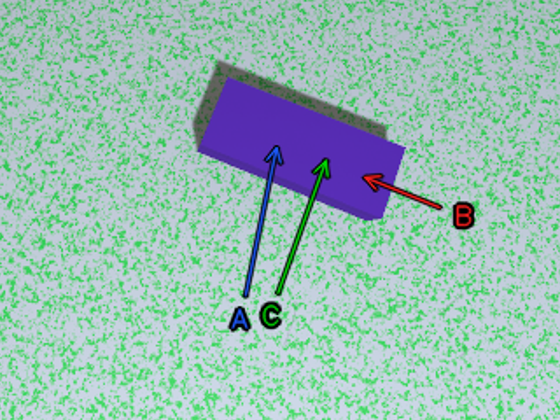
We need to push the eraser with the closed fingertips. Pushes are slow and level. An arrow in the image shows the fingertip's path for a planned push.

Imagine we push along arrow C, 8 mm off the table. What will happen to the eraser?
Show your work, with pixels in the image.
The push goes from (277, 293) to (325, 161).
In the image, it goes mostly up.
The center of mass is at (297, 149).
The push's line passes right of the center of mass.
Pushing up, right of the center of mass, turns it counterclockwise.
Answer: It slides, and turns counterclockwise by about 30° (seen from above).
